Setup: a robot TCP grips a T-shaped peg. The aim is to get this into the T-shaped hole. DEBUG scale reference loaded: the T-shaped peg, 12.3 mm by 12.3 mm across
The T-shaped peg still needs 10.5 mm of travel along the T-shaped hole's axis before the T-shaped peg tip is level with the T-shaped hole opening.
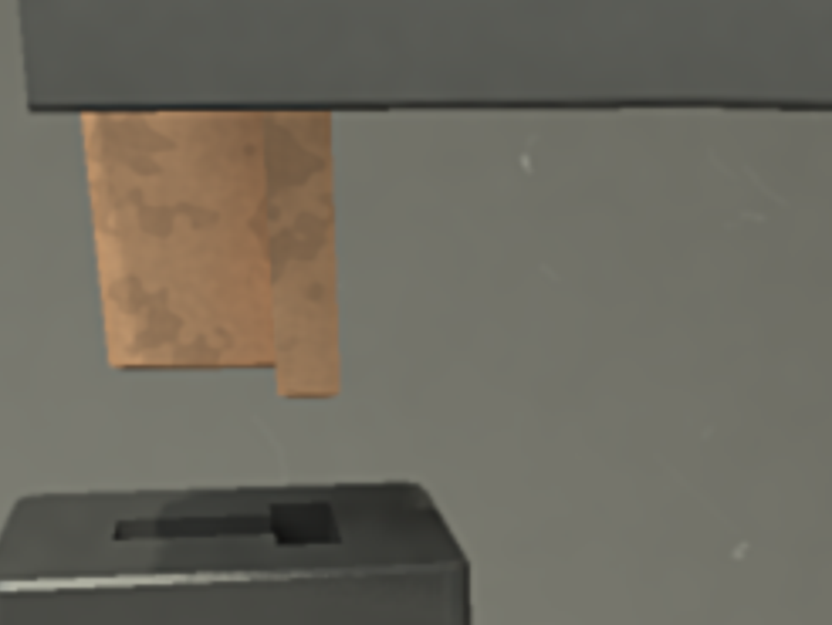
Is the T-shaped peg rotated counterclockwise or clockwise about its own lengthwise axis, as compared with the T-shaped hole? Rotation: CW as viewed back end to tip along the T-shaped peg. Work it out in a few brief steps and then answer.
Across its tip, its midline runs from (126, 351) to (326, 348)
Matched to the T-shaped hole, that would run from (126, 353) to (326, 345)
So it's rolled about 3° clockwise
Final answer: clockwise
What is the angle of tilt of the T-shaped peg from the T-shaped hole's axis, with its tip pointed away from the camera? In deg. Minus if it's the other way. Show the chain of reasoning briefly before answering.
If it were straight, the T-shaped peg would be seen about 83° from end-on
It's seen about 61° from end-on
Its back end leans 83 - 61 = 22° closer to the camera, so its tip points farther from the camera
Final answer: 22
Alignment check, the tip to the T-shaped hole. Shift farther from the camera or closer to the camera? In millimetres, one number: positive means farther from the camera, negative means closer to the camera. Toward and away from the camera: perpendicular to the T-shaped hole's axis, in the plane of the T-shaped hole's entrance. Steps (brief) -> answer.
Tip at (227, 349), T-shaped hole at (226, 525)
Gap along the axis ≈ 10.5 mm
Pushed straight in, it lands at (236, 534)
Its miss has a component of 9.4 px closer to the camera
Scale that way ≈ 3.41 px/mm
Offset = 9.4 / 3.41 = 2.8 mm
Final answer: 2.8
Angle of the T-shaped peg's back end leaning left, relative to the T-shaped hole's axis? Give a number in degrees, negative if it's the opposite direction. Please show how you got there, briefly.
Tip at (227, 349)
10 mm back along its center line: (215, 182)
If it were straight, that would be at (217, 165)
The difference has a component of 3.4 px left
At about 18.98 px/mm, that's 3.4 / 18.98 = 0.2 mm
Its back end leans asin(0.2 / 10) = 1° that way, so its tip points right
Final answer: 1
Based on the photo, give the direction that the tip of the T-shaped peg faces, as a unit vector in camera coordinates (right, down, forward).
[-0.06, 0.79, 0.61]
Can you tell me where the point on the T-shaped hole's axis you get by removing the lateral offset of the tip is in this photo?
(216, 344)
